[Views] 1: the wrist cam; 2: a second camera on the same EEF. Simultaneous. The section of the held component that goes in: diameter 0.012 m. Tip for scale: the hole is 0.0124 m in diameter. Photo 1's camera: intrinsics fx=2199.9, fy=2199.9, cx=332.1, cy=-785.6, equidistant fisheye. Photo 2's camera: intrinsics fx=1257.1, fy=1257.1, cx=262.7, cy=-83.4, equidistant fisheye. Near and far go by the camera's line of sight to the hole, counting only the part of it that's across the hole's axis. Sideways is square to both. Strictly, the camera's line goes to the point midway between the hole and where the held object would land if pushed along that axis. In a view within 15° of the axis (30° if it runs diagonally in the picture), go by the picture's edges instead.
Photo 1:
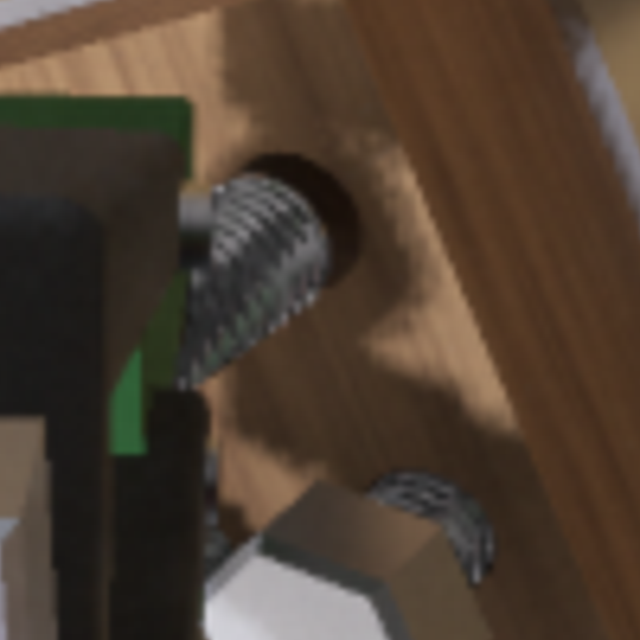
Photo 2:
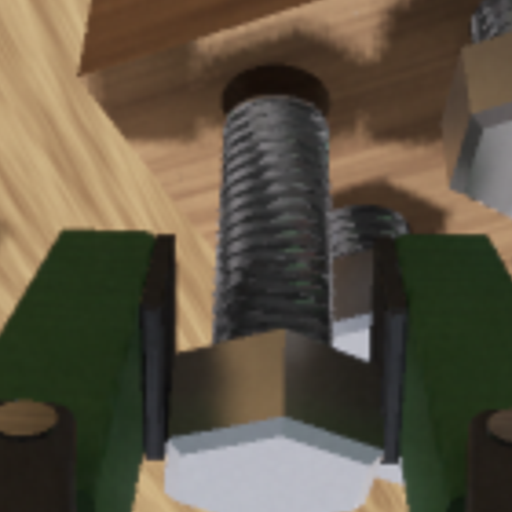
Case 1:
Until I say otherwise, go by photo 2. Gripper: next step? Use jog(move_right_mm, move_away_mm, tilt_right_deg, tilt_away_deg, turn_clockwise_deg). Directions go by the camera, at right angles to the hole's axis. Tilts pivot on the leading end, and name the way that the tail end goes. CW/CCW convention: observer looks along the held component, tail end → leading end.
jog(-0.1, -0.1, 0, 0, 0)
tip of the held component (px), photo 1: (268, 240)
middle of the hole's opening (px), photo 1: (294, 221)
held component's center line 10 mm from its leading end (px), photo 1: (200, 289)
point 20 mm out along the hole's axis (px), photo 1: (155, 321)
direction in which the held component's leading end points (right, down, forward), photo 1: [0.49, 0.00, 0.87]
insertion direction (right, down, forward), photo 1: [0.49, 0.00, 0.87]
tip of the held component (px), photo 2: (276, 128)
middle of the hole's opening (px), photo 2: (275, 103)
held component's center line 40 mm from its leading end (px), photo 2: (271, 450)
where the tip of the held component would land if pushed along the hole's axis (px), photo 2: (276, 103)
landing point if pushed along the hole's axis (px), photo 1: (293, 222)
